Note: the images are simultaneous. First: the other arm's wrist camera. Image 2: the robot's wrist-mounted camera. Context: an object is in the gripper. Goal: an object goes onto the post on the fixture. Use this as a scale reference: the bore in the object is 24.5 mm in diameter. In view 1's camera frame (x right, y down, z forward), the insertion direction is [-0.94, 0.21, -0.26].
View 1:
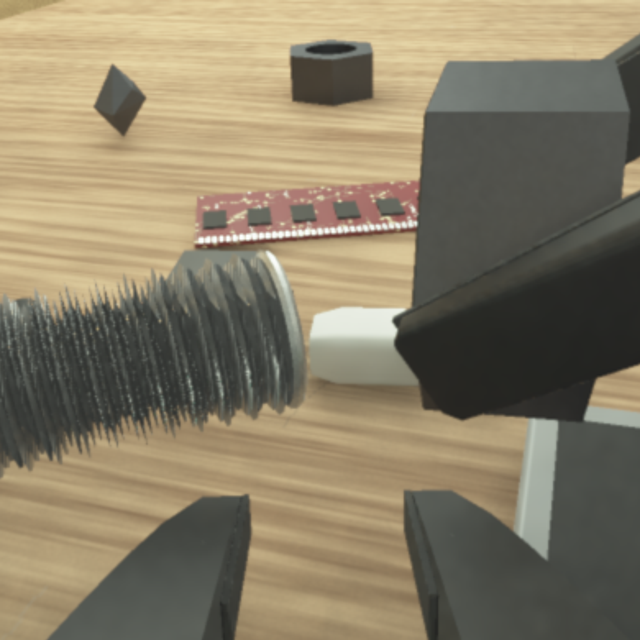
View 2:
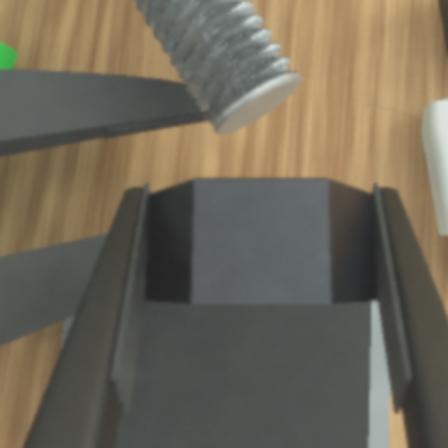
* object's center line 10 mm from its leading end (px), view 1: [512, 241]
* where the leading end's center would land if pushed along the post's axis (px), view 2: [213, 117]
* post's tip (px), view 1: [284, 329]
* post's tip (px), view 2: [259, 107]
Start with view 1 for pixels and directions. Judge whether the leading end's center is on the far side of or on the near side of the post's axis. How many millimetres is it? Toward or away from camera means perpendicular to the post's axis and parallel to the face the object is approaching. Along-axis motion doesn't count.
16.9 mm to the near side
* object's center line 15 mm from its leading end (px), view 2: [261, 271]
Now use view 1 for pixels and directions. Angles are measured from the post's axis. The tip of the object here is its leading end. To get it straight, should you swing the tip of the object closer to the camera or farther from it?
closer
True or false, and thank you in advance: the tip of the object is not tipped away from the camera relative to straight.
False
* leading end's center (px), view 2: [261, 193]
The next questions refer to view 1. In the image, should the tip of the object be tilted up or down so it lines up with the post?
down
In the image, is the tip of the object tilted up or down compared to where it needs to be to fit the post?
up
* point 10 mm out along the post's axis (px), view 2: [283, 145]
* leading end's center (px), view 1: [433, 239]
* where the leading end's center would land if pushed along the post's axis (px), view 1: [301, 262]
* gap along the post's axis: 17.9 mm
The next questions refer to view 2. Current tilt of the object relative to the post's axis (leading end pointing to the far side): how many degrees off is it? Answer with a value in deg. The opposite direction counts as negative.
5
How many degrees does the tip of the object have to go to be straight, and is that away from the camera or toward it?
5°, toward the camera
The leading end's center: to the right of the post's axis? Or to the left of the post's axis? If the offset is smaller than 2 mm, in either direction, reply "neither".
left
